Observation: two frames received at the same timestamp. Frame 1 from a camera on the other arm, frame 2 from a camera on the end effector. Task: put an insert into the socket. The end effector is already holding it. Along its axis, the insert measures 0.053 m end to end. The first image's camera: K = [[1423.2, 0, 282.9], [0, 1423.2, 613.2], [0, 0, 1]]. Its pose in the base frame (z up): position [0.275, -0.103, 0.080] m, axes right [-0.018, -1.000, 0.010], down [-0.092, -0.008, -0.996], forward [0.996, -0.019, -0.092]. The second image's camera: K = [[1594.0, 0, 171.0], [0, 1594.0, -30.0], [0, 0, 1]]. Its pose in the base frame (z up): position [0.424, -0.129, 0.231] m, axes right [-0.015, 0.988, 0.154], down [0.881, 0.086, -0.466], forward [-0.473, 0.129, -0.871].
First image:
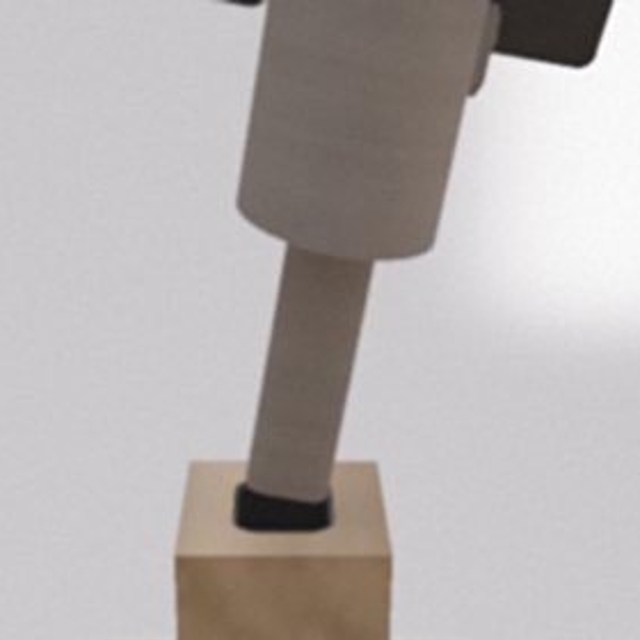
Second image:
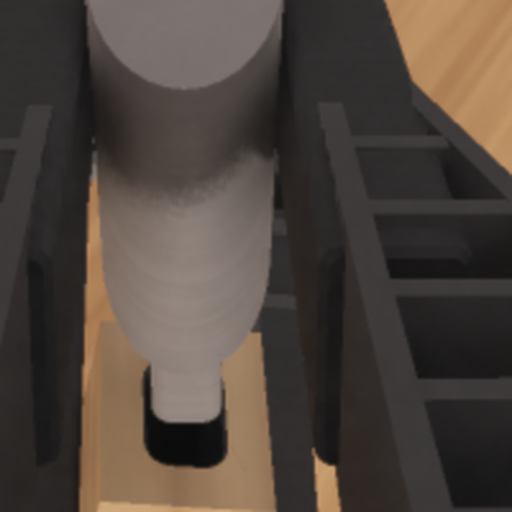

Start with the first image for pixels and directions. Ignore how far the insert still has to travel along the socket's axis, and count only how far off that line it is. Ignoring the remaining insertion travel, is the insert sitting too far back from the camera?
No.
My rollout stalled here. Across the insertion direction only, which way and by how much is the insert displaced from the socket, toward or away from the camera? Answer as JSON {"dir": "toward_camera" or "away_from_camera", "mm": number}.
{"dir": "toward_camera", "mm": 1.7}
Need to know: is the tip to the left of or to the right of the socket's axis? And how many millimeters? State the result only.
right, 0.3 mm
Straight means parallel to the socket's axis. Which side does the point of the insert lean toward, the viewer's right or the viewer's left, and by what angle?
The viewer's left, 10°
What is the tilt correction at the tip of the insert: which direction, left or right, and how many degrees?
Right, 10°
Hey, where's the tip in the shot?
[287, 474]
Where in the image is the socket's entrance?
[283, 504]
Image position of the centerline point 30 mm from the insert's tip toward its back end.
[363, 71]
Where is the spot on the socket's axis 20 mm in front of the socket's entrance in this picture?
[283, 252]
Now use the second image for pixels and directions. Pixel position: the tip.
[186, 377]
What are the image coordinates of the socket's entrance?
[184, 412]
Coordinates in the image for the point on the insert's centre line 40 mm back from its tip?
[184, 80]
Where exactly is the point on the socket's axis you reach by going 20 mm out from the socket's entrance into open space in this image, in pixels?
[223, 281]
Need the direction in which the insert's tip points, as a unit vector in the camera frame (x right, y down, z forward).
[0.01, 0.75, 0.66]
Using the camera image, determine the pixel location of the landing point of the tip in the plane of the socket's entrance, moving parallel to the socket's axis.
[181, 397]
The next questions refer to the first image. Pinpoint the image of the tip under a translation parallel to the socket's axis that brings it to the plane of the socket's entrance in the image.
[287, 512]
